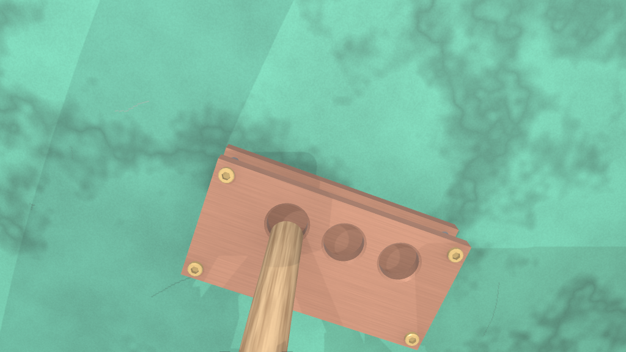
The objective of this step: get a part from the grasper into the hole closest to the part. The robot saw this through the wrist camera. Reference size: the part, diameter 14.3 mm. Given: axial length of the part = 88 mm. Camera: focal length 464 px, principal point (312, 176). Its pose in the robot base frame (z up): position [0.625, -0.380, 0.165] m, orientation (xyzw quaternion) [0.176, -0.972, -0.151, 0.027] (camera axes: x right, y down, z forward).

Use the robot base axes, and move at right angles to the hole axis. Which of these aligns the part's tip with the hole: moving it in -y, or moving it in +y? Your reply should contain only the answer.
-y
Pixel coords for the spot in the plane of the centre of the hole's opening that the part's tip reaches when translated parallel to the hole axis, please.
(287, 233)
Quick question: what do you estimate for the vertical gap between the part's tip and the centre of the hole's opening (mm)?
2.1 mm
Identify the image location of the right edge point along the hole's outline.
(307, 227)
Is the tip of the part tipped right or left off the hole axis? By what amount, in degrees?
Right, 2.2°
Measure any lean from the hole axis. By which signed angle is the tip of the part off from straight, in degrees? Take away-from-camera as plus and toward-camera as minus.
-6.5°
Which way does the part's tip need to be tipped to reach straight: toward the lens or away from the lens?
Away from the lens, by 6.5°.
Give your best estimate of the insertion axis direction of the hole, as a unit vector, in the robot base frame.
[0.00, 0.00, -1.00]
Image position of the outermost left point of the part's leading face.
(270, 233)
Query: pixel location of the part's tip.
(286, 235)
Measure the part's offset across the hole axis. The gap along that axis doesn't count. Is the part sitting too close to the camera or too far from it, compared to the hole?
Too far
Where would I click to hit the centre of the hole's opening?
(287, 224)
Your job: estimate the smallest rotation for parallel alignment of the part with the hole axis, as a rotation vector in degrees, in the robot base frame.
[7, -1, 0]
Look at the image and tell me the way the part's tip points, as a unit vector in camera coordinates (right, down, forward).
[0.05, -0.40, 0.91]
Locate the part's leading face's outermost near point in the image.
(288, 221)
